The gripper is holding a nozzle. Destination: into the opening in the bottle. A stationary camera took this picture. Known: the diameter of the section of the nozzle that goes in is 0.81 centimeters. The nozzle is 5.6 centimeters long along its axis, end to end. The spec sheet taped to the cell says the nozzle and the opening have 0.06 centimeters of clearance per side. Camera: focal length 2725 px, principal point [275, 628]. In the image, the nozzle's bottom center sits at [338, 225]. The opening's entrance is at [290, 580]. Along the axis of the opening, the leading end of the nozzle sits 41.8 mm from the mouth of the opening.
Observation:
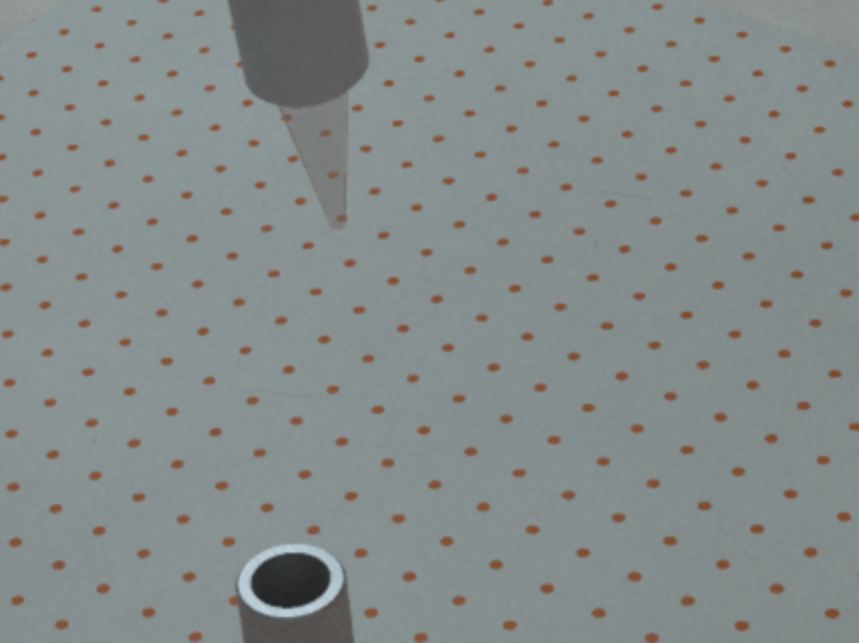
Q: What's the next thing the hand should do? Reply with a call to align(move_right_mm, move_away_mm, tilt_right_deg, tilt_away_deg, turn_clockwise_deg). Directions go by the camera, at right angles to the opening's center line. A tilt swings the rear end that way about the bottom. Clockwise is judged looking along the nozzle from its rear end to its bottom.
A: align(-9.7, -8.9, 4, 2, 0)
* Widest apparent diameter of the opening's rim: 81 px
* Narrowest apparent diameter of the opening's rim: 55 px
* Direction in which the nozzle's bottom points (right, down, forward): [0.17, 0.68, 0.71]
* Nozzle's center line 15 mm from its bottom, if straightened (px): [325, 105]
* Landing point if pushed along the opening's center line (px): [368, 517]
